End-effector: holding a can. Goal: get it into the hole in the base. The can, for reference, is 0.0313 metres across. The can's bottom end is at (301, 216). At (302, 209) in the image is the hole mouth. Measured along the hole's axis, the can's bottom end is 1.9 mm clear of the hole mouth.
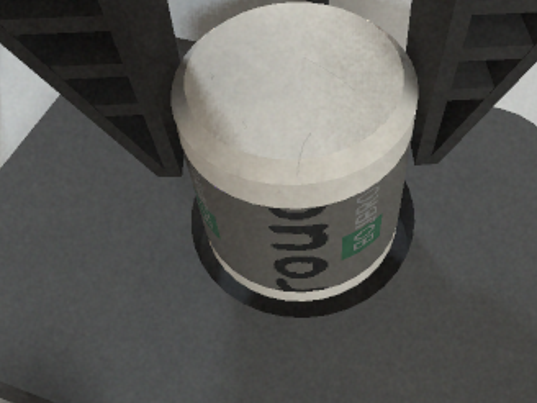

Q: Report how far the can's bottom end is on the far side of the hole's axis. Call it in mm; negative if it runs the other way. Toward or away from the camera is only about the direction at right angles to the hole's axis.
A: -3
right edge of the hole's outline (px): (413, 204)
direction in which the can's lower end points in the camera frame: [0.02, 0.66, 0.75]
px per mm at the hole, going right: 5.8
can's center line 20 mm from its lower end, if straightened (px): (298, 141)
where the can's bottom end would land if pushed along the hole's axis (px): (301, 222)
